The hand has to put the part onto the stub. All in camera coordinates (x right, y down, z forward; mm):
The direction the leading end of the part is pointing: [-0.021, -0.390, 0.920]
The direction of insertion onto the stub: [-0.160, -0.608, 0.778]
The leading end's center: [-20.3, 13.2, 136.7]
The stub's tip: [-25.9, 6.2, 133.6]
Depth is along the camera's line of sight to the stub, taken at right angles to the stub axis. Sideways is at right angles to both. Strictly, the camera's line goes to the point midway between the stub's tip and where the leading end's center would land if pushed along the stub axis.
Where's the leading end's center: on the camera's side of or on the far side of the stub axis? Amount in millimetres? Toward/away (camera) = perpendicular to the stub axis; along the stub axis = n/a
Far side, 7.0 mm

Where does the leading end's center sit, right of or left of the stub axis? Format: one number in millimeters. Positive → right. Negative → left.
+5.8

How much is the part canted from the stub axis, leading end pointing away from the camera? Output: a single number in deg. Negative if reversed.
+15

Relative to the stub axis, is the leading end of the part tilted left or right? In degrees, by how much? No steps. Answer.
Right, 9 degrees
